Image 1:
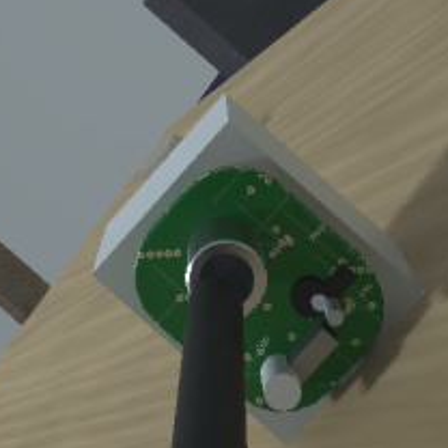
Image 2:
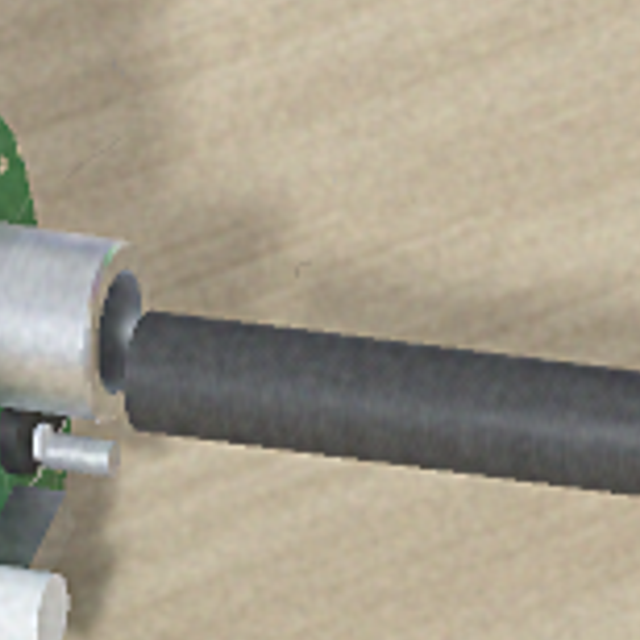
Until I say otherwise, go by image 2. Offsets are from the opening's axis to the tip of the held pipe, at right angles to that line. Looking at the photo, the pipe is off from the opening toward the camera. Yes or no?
Yes

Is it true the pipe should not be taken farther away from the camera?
No

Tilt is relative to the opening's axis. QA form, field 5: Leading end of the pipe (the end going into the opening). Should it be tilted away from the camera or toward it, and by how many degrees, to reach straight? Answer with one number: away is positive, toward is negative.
-2°

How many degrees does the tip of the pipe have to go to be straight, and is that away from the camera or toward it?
2°, toward the camera

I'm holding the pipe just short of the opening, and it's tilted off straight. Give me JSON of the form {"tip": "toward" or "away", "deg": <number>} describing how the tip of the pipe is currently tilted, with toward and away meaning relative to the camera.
{"tip": "away", "deg": 2}

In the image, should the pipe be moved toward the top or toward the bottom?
Top

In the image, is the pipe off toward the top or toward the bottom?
Bottom

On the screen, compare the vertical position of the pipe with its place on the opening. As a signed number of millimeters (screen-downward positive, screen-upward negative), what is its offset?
+3 mm
